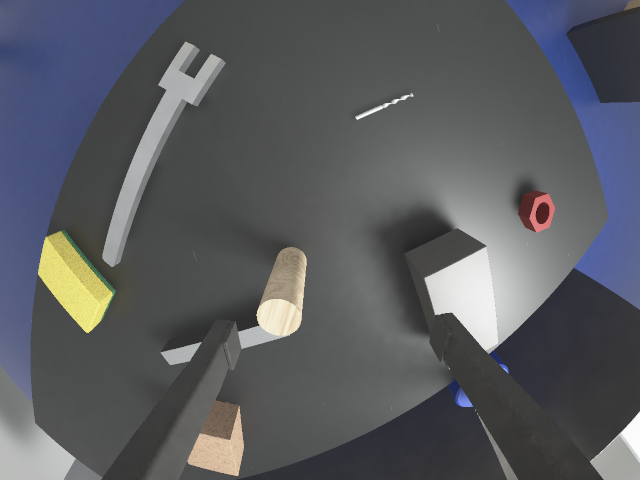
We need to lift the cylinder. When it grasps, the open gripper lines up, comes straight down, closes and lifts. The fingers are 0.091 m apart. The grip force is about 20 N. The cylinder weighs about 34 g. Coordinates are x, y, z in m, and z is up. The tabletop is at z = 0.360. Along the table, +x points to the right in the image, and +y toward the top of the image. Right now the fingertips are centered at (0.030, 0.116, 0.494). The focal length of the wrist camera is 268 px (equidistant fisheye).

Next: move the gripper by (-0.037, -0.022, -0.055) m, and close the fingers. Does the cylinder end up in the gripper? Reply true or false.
true

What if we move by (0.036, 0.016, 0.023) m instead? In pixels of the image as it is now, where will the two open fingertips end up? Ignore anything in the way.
(315, 342) and (524, 318)

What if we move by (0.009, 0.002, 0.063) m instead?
(220, 456) and (514, 425)

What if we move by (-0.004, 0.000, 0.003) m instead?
(228, 337) and (425, 332)

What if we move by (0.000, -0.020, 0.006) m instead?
(242, 372) and (427, 366)
